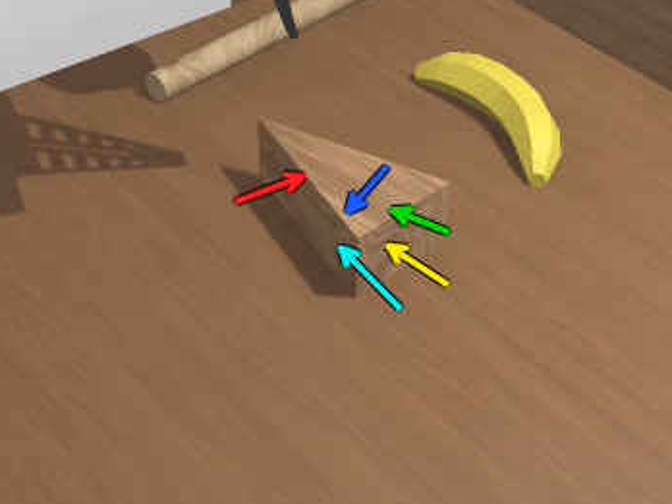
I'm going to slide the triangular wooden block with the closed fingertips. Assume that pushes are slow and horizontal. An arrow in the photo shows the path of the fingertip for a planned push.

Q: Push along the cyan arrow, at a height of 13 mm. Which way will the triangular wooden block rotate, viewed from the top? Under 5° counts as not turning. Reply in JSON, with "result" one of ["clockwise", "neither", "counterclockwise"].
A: {"result": "clockwise"}
